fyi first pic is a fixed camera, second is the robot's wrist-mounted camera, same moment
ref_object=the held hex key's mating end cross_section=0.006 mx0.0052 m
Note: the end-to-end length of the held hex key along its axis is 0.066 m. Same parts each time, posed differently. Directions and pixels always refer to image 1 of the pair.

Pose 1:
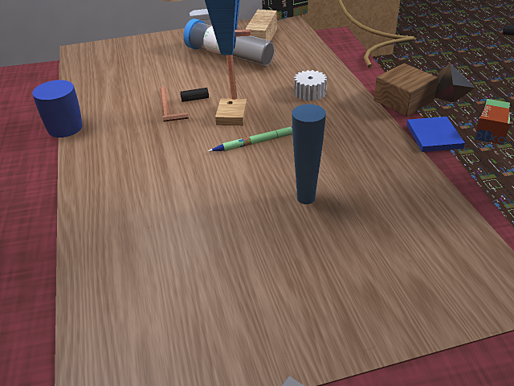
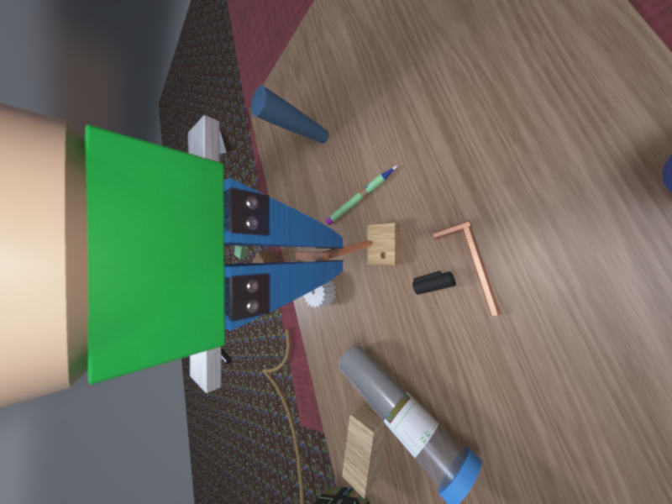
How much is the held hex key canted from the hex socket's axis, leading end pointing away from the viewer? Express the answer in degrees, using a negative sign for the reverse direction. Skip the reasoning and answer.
-10
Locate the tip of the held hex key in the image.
(234, 98)
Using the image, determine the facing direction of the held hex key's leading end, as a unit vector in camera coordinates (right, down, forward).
[0.08, 0.86, 0.50]

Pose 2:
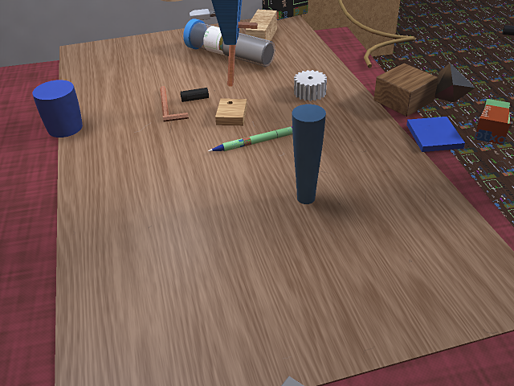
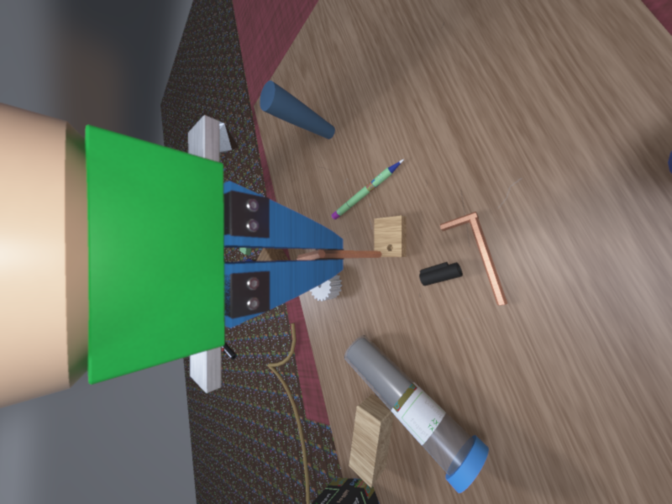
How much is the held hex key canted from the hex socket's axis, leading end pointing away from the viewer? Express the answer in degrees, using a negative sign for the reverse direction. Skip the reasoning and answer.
+1
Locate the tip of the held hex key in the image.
(230, 85)
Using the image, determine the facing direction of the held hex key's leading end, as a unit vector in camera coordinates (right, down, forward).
[-0.08, 0.75, 0.65]

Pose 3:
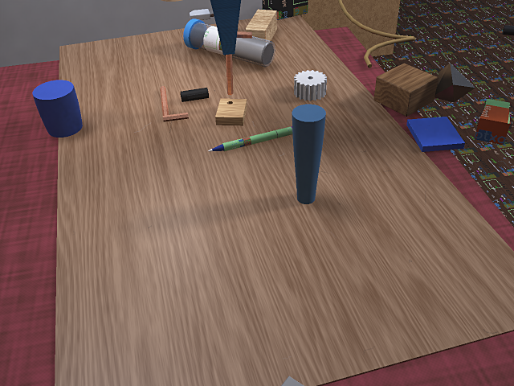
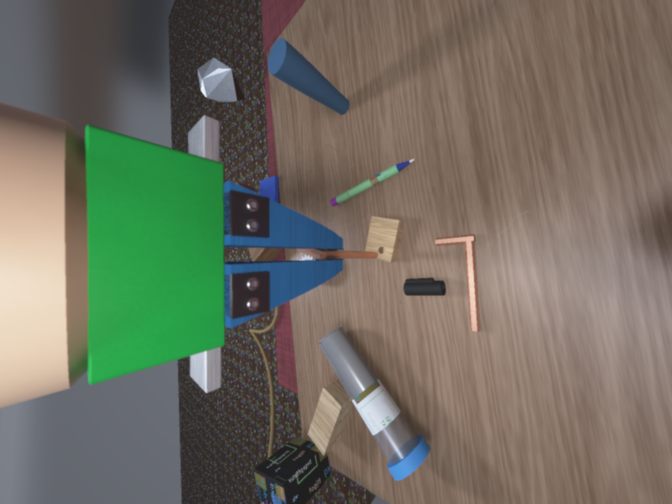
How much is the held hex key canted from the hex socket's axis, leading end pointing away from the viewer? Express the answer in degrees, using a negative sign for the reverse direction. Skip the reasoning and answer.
+1
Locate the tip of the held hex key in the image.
(230, 93)
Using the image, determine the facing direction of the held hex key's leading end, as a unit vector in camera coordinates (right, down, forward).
[0.00, 0.76, 0.65]
